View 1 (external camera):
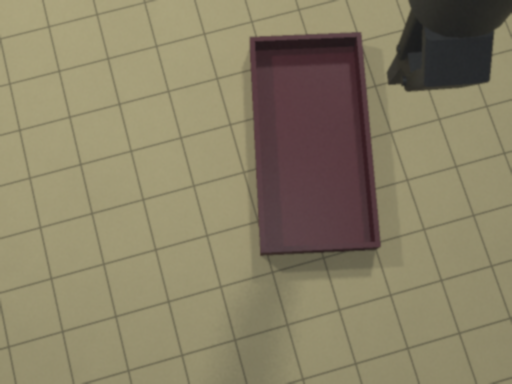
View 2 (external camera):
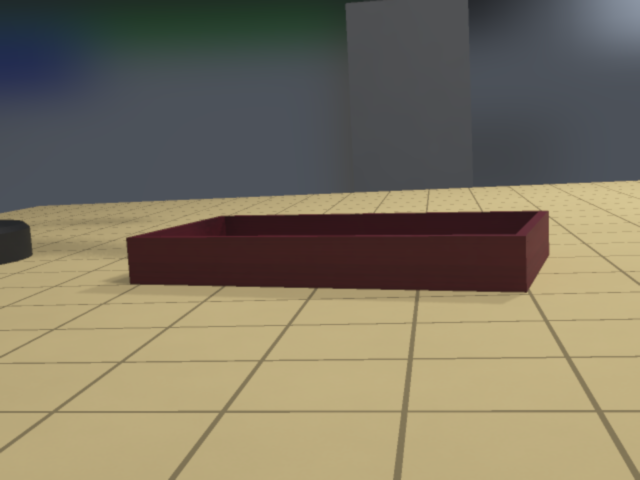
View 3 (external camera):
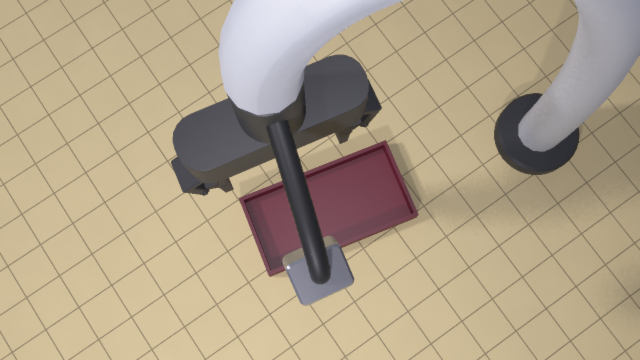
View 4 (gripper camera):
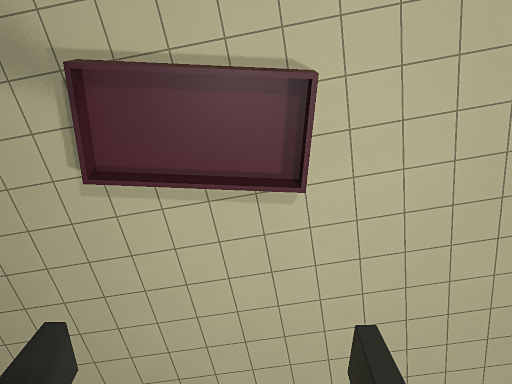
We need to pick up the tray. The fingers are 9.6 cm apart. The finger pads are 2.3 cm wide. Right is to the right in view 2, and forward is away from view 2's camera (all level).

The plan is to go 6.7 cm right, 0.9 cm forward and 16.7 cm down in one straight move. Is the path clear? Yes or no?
Yes
